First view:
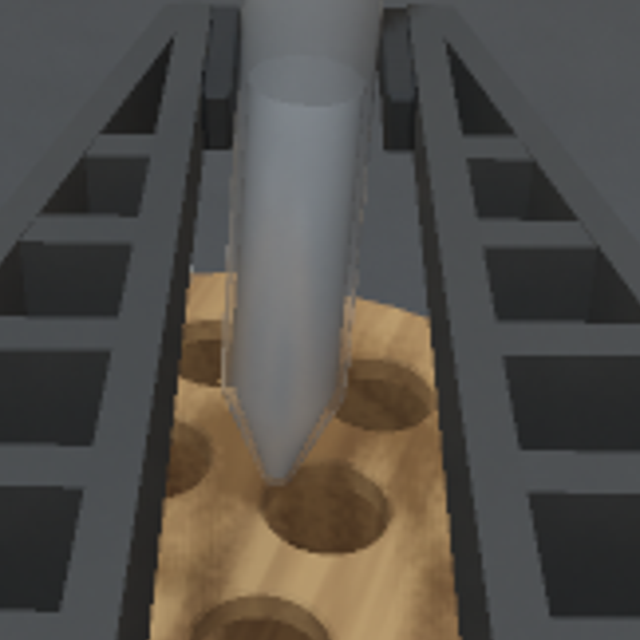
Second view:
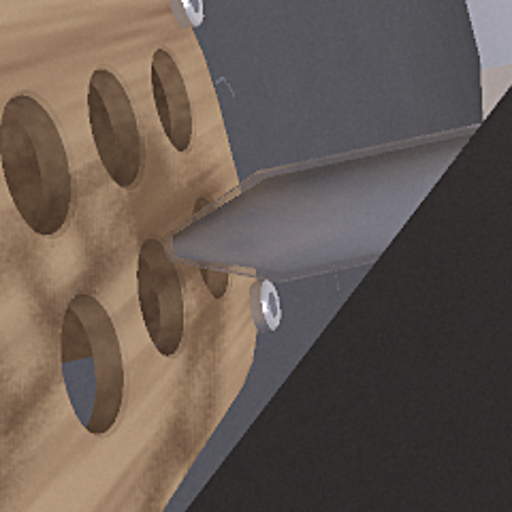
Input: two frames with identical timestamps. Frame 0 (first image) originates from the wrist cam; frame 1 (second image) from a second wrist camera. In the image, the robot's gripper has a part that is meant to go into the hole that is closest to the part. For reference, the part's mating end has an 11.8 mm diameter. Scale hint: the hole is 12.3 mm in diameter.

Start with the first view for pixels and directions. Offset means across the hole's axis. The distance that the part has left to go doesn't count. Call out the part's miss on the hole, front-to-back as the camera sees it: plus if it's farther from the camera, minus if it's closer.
+1 mm
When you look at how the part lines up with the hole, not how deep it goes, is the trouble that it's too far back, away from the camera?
Yes
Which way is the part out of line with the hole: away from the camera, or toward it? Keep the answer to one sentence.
It is out of line away from the camera.
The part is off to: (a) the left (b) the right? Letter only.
a
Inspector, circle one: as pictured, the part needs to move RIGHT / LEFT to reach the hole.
Right
